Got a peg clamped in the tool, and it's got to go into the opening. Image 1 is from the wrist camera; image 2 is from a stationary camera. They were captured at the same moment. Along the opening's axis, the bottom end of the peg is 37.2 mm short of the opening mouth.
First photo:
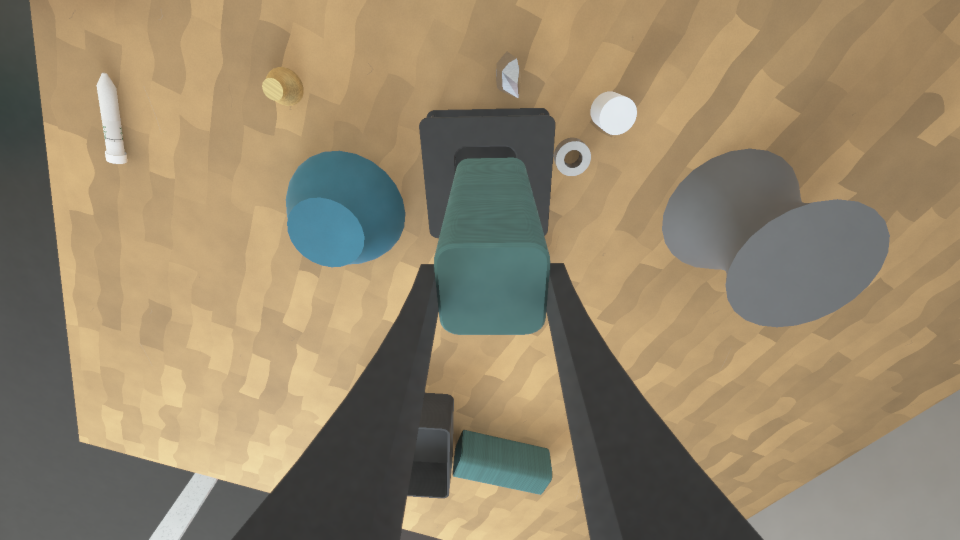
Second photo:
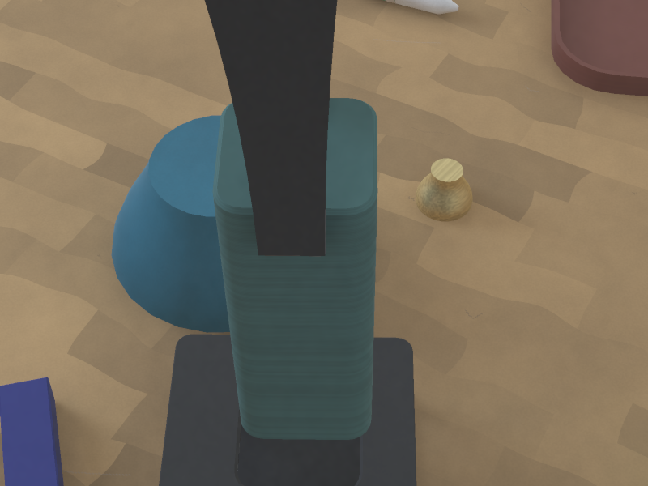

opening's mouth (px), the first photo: (486, 177)
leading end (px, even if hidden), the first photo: (491, 191)
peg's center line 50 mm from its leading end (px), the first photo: (491, 227)
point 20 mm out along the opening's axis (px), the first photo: (485, 187)
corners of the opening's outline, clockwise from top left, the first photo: (454, 147), (516, 146), (515, 205), (457, 206)
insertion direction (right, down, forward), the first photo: [0.03, -0.51, 0.86]
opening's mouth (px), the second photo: (299, 437)
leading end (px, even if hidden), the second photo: (307, 385)
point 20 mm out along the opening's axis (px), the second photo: (298, 405)
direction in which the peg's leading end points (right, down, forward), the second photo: [0.01, 0.64, 0.77]
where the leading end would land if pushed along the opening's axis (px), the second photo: (308, 447)
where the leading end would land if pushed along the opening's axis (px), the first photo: (491, 173)
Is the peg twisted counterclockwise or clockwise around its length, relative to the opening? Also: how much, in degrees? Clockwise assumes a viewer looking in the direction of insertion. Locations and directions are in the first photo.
0°
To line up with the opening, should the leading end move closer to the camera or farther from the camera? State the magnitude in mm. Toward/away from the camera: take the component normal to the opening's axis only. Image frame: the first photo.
farther, 3.3 mm
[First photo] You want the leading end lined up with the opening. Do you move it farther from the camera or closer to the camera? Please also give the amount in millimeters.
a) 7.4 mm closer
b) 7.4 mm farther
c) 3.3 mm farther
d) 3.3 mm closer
c
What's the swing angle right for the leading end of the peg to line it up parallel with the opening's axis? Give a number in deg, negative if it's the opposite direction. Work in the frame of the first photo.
1
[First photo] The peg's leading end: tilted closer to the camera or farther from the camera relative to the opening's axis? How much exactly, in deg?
closer, 1°
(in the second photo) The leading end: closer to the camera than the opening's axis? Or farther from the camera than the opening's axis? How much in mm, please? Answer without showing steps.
closer, 3.9 mm
